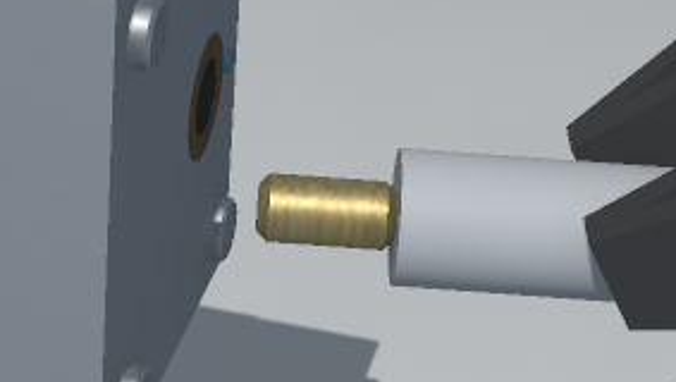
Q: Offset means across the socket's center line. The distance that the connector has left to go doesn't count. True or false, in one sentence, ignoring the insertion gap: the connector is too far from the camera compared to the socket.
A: True, it is too far from the camera.
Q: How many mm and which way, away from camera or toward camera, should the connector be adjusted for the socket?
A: 19 mm toward the camera.
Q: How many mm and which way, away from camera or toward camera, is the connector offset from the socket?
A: 19 mm away from the camera.
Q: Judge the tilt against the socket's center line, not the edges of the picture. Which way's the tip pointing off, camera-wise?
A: Toward the camera.
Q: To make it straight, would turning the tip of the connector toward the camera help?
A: No
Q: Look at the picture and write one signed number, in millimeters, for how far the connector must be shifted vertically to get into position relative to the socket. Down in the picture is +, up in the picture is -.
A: -8 mm
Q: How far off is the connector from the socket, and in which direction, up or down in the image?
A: 8 mm down
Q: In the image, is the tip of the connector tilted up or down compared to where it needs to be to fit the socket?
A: down
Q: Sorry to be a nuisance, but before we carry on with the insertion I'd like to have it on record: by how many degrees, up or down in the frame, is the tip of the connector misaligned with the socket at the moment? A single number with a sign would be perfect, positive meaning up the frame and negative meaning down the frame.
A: -6°
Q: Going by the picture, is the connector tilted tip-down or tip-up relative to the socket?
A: tip-down
